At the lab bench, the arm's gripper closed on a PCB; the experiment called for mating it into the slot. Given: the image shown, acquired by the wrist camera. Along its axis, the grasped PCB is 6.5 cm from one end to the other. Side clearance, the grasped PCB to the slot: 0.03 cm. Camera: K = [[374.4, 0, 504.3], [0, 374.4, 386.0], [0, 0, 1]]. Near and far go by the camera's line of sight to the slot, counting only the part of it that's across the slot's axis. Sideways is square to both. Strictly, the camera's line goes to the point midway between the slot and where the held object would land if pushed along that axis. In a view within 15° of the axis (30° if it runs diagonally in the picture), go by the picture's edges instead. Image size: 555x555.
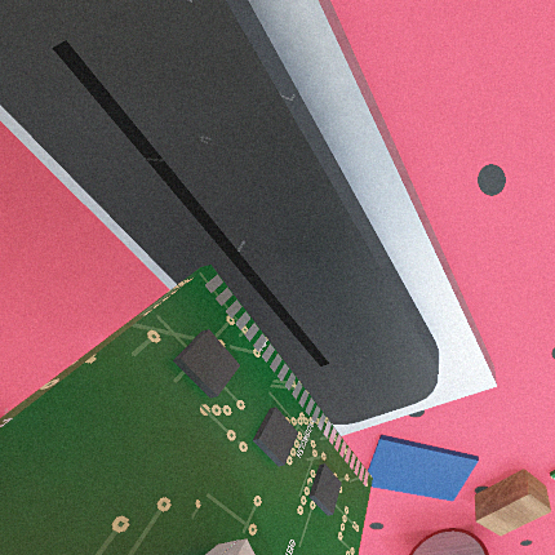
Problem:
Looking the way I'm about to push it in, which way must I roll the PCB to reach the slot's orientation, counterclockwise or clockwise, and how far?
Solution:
Counterclockwise, 6°.

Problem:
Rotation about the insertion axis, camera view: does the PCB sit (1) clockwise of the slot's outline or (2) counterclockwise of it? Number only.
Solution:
1

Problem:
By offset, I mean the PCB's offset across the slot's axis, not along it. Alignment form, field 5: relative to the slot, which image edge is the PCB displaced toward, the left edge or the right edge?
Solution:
Right edge

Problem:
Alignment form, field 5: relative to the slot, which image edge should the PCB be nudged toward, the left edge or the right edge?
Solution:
Left edge

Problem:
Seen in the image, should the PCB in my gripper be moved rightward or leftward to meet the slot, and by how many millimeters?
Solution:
Leftward, 22.7 mm

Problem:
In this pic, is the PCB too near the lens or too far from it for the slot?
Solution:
Too far

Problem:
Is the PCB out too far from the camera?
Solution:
Yes
